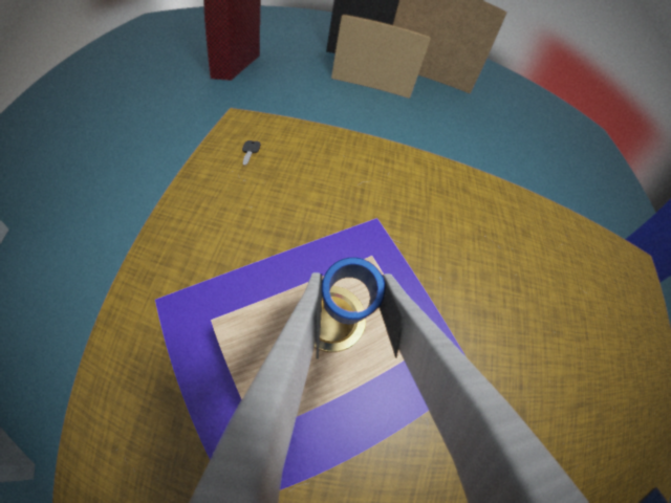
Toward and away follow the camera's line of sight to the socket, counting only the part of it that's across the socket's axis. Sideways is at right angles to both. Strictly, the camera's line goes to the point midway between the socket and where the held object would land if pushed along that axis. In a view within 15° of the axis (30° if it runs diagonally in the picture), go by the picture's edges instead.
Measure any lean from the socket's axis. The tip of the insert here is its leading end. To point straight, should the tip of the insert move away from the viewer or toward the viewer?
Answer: toward

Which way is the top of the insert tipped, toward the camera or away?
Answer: toward

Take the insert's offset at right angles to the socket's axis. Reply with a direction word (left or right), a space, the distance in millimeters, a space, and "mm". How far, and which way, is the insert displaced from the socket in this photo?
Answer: right 3.5 mm

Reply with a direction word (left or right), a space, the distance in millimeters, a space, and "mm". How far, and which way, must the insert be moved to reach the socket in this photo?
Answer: left 3.5 mm

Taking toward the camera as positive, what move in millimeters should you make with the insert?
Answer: 5.7 mm

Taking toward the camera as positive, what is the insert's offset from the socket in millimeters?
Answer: -5.7 mm

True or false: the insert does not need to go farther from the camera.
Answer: True
